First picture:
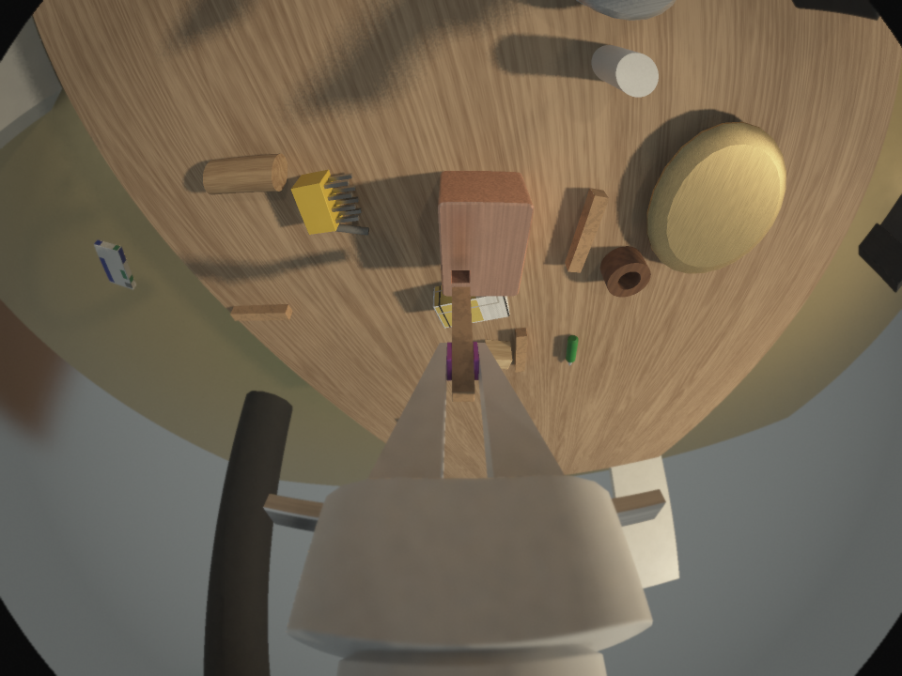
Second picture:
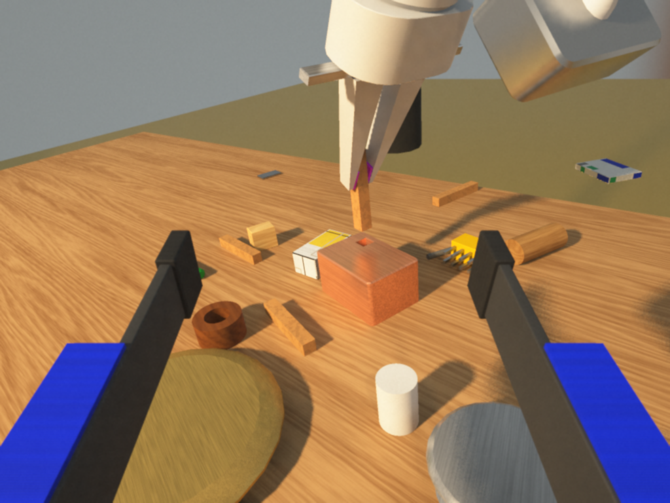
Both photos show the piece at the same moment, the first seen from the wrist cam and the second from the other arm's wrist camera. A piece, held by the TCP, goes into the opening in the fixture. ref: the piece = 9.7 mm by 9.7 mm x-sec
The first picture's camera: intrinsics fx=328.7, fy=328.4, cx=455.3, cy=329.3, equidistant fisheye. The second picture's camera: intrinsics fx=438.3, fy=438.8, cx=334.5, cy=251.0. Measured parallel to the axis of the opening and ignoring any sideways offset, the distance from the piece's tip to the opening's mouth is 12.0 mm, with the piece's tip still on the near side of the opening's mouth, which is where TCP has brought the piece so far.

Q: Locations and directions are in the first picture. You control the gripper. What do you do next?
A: It's lined up and straight, so guide it straight in.
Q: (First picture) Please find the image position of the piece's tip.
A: (460,292)
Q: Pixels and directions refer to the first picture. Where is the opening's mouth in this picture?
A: (460,277)
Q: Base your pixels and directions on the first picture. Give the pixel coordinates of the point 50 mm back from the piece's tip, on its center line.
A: (462,373)
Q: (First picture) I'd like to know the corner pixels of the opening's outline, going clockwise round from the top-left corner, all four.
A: (451,270), (469,270), (469,283), (451,283)
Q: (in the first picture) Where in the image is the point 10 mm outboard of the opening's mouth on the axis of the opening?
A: (460,289)
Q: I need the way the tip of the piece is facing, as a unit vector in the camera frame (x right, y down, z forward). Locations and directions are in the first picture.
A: [-0.01, -0.80, 0.60]
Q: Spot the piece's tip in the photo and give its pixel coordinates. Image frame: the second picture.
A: (363,228)
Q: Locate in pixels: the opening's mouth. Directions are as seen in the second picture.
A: (364,241)
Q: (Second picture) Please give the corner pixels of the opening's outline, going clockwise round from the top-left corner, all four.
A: (355,242), (365,237), (373,241), (363,246)
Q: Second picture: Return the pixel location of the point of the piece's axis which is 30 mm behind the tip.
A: (359,191)
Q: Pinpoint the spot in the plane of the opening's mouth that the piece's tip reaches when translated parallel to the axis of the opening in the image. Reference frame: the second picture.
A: (364,241)
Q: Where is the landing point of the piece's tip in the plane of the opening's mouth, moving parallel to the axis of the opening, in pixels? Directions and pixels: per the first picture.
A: (460,277)
